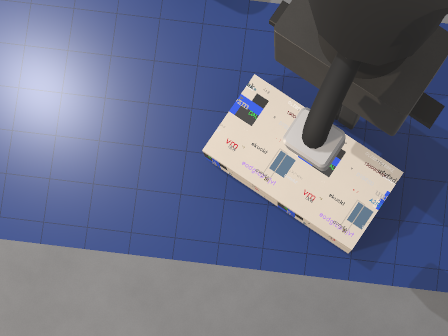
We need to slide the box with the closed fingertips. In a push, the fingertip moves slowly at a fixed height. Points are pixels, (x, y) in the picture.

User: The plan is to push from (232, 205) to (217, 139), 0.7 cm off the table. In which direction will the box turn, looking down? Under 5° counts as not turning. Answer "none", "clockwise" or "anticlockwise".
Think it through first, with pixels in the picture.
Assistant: In the picture, it goes mostly up.
The center of mass is at (302, 165).
The push's line passes left of the center of mass.
Pushing up, left of the center of mass, turns it clockwise.
Answer: clockwise
